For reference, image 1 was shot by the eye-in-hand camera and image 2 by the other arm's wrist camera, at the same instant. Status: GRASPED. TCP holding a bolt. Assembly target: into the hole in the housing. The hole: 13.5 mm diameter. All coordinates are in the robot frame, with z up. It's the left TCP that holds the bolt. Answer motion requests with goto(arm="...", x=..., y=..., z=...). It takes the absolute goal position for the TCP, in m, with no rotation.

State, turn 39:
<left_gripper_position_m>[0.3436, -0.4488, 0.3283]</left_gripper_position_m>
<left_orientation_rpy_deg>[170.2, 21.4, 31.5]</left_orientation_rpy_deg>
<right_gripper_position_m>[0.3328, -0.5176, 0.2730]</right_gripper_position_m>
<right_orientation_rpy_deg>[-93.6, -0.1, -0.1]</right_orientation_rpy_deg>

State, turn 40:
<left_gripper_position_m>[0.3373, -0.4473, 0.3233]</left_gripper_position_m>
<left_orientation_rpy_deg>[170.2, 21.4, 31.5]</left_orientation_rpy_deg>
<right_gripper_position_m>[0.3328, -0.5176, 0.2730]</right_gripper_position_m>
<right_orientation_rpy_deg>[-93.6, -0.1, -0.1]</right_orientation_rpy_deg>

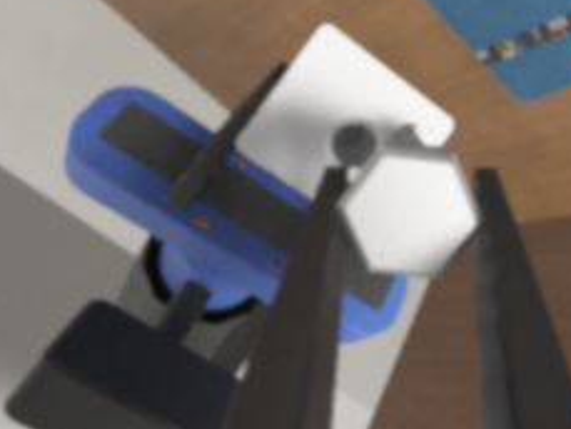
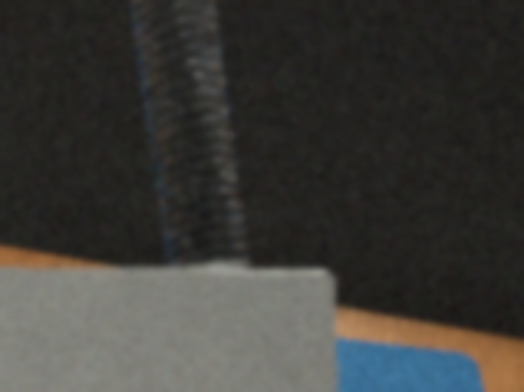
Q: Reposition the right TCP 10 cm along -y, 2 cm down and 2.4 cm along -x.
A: goto(arm="right", x=0.3088, y=-0.6176, z=0.2530)
